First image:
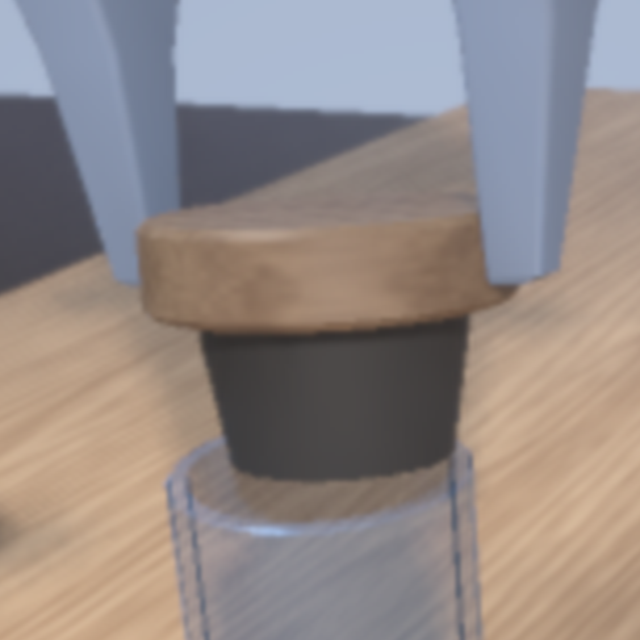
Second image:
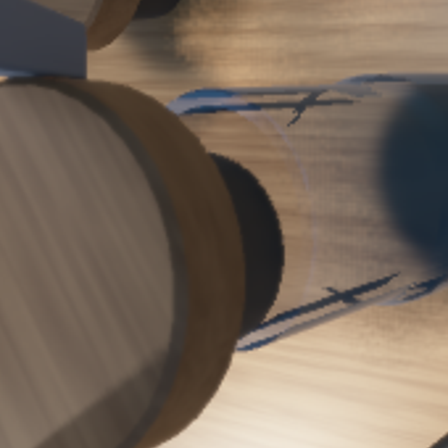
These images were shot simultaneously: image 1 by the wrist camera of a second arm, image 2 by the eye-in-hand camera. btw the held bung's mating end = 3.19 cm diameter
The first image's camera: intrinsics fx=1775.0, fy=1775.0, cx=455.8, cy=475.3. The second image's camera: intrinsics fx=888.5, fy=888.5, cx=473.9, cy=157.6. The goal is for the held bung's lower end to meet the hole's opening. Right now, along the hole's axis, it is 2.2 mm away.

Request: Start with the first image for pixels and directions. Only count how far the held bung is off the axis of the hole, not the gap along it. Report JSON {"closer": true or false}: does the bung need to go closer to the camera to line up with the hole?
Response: {"closer": false}
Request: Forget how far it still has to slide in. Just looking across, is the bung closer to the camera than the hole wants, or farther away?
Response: closer
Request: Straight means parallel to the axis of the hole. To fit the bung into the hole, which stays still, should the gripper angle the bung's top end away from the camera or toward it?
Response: Angle the top end 9 degrees toward the camera.
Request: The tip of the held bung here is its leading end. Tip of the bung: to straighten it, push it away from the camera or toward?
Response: Away
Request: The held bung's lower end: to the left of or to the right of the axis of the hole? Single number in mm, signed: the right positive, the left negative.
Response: 3
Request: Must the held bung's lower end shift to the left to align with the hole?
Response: Yes
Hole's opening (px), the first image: (320, 467)
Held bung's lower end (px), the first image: (343, 454)
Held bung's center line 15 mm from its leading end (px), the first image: (335, 331)
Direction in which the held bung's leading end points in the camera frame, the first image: [0.05, 0.97, 0.24]
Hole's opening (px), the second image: (213, 221)
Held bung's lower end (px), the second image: (203, 249)
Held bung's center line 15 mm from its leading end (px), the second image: (120, 263)
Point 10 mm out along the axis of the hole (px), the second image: (155, 233)
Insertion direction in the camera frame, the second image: [0.52, -0.09, 0.85]
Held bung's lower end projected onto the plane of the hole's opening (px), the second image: (215, 246)
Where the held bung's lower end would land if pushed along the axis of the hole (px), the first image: (344, 471)
